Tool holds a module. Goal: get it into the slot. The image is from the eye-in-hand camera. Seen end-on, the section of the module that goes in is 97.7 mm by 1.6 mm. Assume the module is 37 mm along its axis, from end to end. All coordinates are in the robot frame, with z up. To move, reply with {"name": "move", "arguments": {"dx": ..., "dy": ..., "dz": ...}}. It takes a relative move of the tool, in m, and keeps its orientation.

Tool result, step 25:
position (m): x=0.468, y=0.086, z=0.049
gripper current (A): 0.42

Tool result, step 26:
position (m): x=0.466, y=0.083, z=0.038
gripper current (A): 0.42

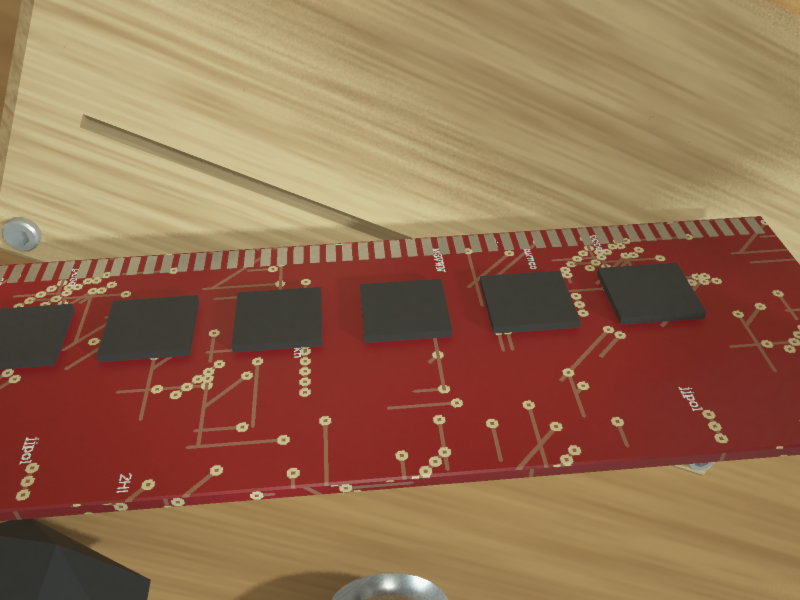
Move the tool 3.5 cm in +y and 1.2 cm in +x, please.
{"name": "move", "arguments": {"dx": 0.012, "dy": 0.035, "dz": 0.000}}
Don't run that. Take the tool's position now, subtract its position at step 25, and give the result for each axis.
x=-0.002, y=-0.003, z=-0.011
